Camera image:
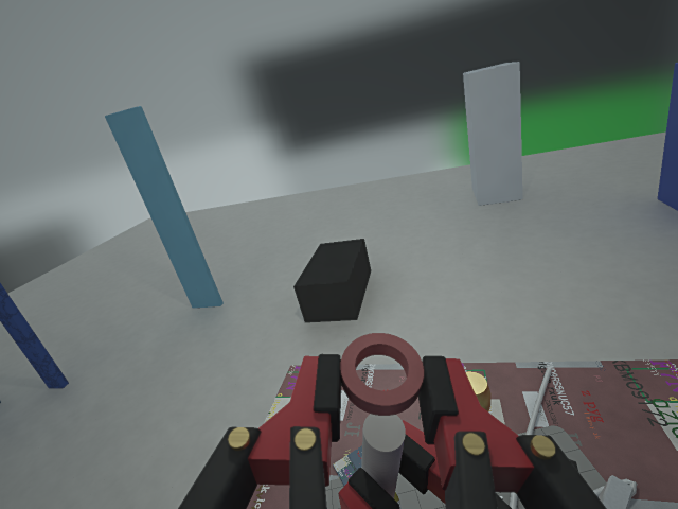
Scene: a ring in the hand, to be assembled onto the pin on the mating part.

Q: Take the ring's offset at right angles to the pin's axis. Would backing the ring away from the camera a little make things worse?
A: Yes

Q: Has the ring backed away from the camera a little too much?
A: Yes

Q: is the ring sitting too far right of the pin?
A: no

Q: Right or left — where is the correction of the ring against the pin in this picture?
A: Right
